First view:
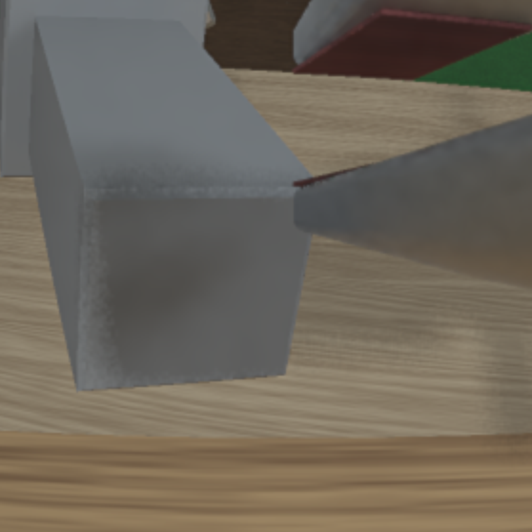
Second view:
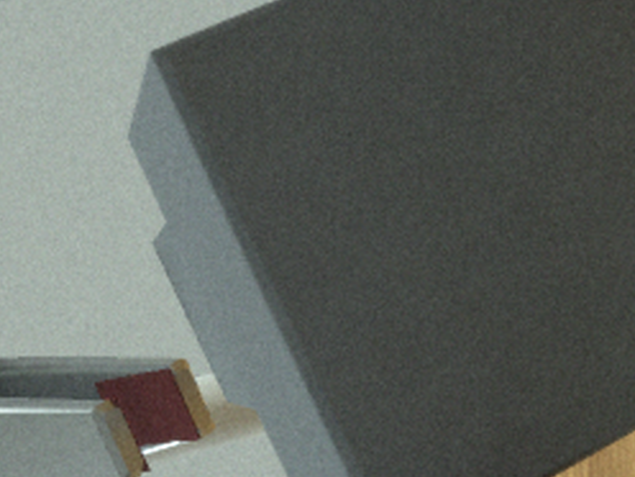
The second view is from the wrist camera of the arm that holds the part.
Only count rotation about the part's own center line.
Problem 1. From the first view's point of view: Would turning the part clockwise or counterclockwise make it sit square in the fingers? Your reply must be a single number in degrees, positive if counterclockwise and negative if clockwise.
26
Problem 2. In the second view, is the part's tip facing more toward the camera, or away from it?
Away
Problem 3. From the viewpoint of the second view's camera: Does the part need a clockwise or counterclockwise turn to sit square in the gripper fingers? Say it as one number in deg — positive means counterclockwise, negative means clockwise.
-26
